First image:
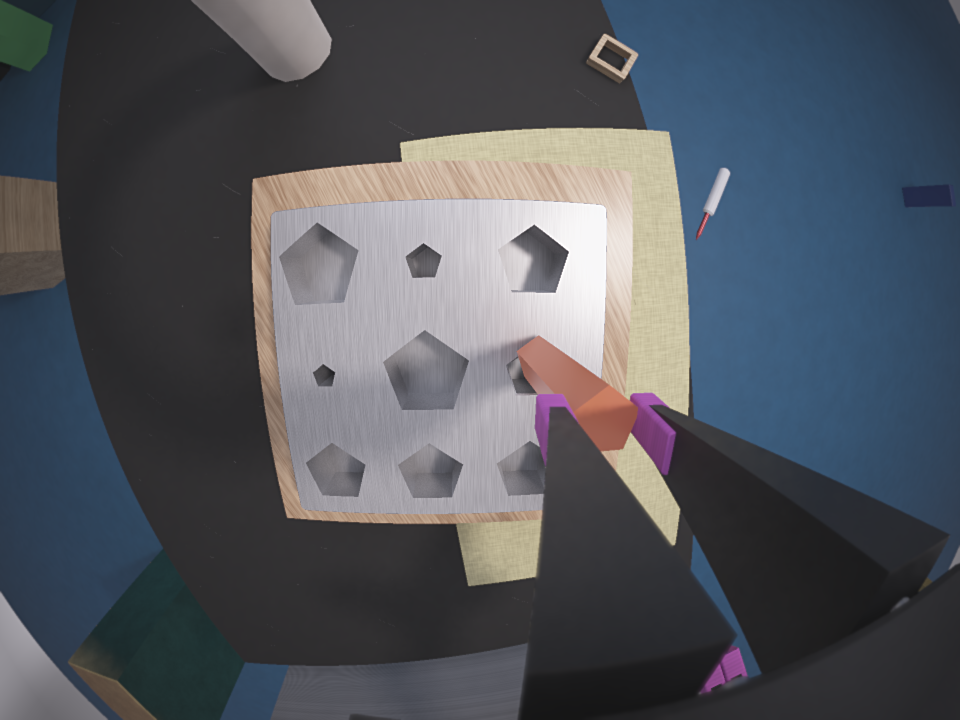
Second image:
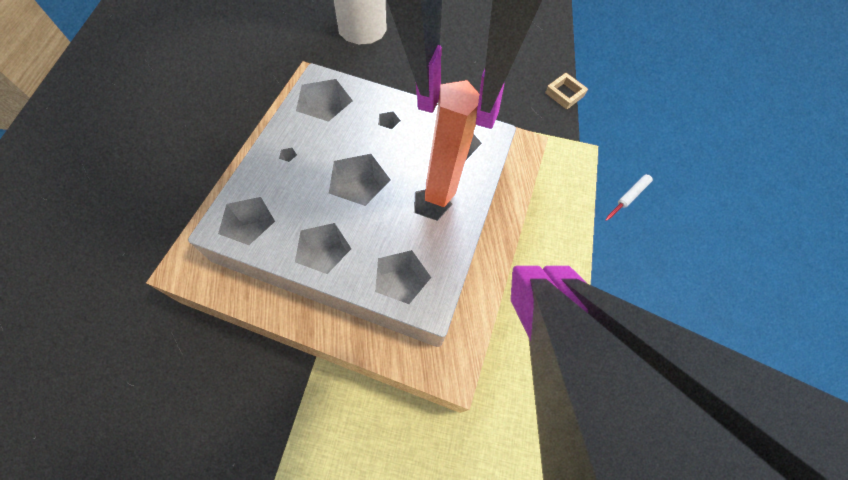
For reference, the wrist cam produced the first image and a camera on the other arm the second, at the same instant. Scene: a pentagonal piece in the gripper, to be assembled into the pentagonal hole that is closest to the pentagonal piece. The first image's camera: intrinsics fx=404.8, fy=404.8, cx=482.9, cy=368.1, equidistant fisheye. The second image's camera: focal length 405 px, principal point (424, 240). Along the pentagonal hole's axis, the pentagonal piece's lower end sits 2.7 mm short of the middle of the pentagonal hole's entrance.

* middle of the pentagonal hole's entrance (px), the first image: (532, 373)
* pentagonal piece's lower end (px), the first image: (538, 357)
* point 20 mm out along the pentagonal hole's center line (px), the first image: (538, 381)
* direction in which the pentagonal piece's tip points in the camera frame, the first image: [-0.10, -0.24, 0.97]
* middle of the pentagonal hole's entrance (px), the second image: (431, 203)
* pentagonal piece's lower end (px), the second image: (439, 192)
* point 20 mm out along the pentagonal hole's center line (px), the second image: (433, 190)
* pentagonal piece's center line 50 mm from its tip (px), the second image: (446, 158)
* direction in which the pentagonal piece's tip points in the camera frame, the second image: [-0.08, 0.41, 0.91]
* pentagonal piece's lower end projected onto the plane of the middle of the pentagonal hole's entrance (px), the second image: (438, 194)
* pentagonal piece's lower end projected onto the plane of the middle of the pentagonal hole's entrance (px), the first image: (537, 357)
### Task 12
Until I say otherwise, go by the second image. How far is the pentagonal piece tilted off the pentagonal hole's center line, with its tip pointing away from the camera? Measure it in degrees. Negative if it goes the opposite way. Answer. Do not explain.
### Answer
+1
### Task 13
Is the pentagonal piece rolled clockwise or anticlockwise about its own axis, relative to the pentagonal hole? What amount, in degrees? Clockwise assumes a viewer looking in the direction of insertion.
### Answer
0°
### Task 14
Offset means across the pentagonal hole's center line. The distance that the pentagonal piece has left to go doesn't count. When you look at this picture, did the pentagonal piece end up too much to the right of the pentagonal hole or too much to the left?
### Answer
right
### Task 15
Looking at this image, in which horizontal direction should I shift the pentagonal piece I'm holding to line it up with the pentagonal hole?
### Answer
To the left.
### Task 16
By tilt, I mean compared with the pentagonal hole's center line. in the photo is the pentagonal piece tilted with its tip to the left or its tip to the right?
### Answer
left
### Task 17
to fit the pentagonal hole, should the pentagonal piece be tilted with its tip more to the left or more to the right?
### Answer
right
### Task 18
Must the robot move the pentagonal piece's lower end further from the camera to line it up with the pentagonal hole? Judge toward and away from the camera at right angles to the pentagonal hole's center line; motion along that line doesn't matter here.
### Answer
no
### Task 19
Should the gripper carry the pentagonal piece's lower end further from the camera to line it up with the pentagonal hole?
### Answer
no
